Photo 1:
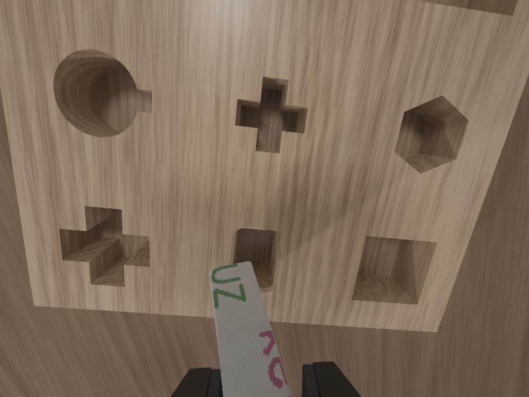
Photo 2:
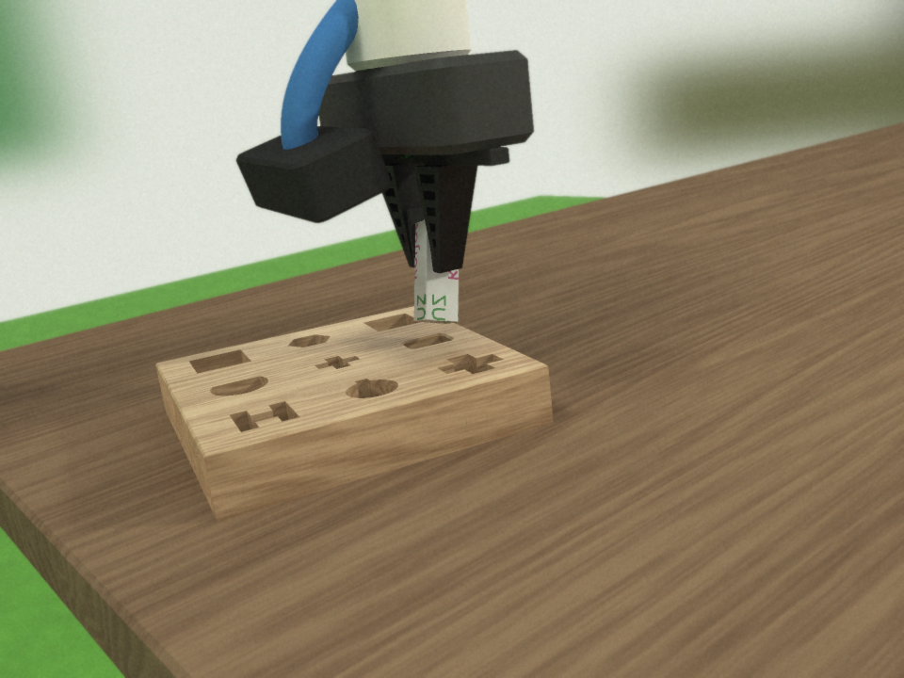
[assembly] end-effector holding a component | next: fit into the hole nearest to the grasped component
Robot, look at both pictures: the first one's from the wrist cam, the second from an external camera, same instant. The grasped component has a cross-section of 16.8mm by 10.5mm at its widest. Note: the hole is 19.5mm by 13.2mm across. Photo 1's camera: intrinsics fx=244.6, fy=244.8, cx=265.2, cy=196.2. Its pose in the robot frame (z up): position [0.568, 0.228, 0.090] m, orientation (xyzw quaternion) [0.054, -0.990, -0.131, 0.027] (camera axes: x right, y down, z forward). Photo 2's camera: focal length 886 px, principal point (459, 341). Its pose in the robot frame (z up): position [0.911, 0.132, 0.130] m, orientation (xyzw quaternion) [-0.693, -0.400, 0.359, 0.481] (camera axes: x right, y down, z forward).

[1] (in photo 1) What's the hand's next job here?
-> Swing the component's tail end 15° left and 16° toward the camera, pivoting on its tip. Twist it 8° clockwise, as seen from its tail end. Move the component 5.8 mm right and 2.6 mm toward the camera. Then guide it straight in.
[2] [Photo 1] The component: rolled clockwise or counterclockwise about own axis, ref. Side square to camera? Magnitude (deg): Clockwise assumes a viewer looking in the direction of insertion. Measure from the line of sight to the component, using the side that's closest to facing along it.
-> 5° clockwise
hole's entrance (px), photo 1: (255, 260)
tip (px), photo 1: (232, 285)
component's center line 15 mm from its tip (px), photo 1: (243, 342)
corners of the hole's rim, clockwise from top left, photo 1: (235, 228), (281, 232), (273, 290), (230, 287)
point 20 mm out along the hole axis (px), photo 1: (254, 307)
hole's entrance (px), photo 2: (427, 340)
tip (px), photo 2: (435, 321)
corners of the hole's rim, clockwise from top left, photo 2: (401, 342), (441, 333), (453, 339), (412, 349)
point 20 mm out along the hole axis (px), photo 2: (421, 296)
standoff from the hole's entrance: 9.2 mm
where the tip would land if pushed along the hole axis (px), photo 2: (438, 342)
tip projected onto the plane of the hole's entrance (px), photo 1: (235, 267)
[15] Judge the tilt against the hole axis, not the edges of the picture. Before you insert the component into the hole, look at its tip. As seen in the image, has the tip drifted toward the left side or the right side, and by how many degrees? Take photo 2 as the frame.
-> The left side, 8 degrees
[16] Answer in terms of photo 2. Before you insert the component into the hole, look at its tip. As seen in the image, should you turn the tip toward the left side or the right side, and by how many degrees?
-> The right side, 8 degrees
